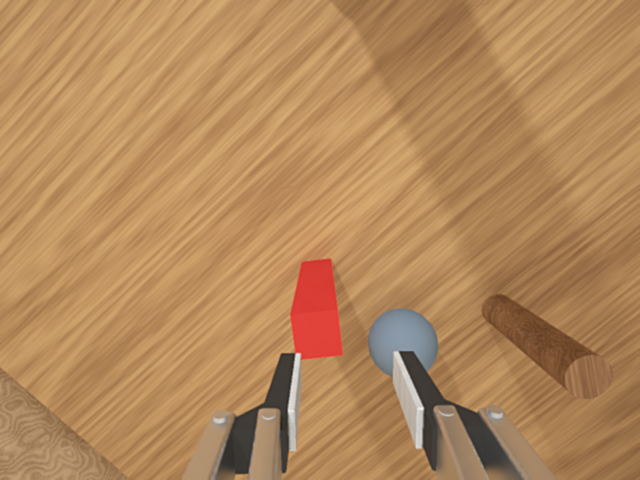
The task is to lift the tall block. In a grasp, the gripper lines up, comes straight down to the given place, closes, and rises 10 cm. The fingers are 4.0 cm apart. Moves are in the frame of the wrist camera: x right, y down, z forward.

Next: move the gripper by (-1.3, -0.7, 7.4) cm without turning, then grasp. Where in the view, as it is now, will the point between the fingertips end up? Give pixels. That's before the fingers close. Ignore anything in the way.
(317, 317)

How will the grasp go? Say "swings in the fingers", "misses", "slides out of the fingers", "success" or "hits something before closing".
success

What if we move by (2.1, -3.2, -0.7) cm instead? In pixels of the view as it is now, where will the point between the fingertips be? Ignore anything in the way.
(399, 296)

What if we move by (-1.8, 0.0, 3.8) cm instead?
(309, 343)

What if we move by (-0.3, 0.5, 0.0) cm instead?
(341, 380)

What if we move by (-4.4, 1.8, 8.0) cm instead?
(271, 352)

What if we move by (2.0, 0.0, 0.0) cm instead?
(391, 368)

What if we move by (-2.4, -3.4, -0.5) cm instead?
(291, 291)

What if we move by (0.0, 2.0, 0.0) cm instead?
(346, 414)
